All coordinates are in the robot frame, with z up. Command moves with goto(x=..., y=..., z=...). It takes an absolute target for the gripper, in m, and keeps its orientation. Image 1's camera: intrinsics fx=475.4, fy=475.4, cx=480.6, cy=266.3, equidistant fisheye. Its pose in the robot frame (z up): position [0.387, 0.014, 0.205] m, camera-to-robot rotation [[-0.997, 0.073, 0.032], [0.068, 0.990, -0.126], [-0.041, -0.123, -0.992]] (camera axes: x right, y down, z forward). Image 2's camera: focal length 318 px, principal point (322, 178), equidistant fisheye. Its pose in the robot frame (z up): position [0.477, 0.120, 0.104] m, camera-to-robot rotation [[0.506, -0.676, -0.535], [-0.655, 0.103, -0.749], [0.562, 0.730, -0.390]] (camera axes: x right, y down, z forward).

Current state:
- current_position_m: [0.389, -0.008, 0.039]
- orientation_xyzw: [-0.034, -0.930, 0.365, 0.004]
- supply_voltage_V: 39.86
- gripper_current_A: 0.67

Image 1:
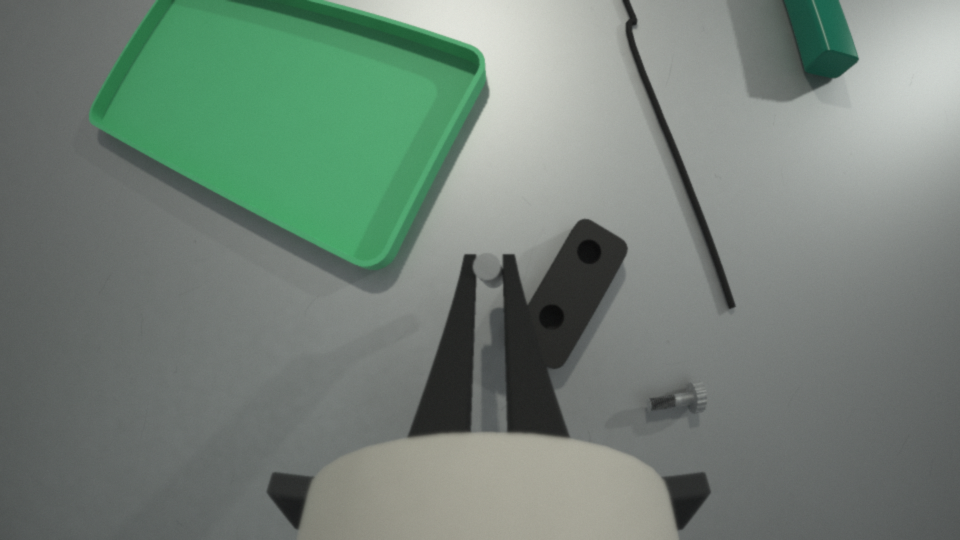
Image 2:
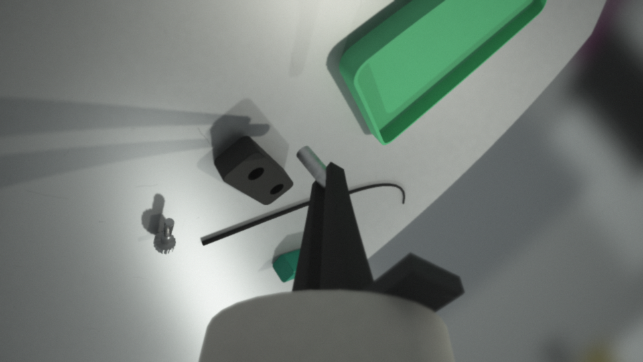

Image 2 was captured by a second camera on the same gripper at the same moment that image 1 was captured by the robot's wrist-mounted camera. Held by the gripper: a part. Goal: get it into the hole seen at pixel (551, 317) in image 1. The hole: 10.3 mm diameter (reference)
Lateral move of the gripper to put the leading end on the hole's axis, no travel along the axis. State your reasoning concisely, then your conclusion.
Now at [0.389, -0.008, 0.039]
Move by [-0.022, 0.017, 0.000]
x: 0.389 - 0.022 = 0.367
y: -0.008 + 0.017 = 0.009
z: 0.039 + 0.000 = 0.039
Answer: goto(x=0.367, y=0.009, z=0.039)
